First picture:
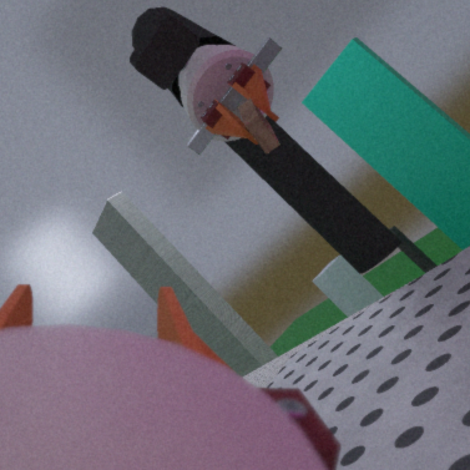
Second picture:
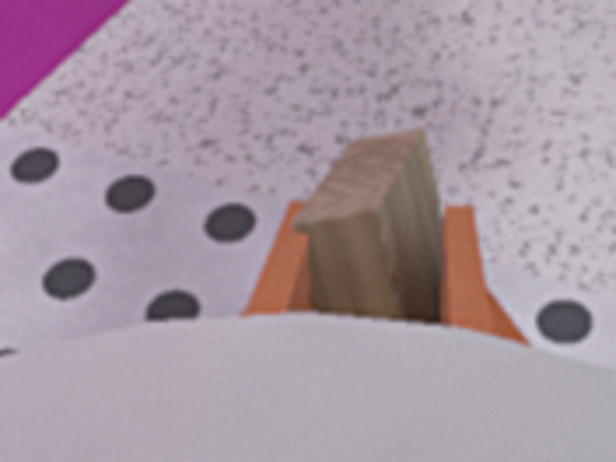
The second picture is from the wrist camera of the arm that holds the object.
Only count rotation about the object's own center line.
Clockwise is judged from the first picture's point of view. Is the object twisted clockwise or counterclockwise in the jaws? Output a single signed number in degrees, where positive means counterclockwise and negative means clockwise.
-13
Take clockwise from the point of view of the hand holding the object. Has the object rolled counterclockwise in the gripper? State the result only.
yes
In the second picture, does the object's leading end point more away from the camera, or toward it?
away
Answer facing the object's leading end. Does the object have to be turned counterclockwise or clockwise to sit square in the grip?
counterclockwise
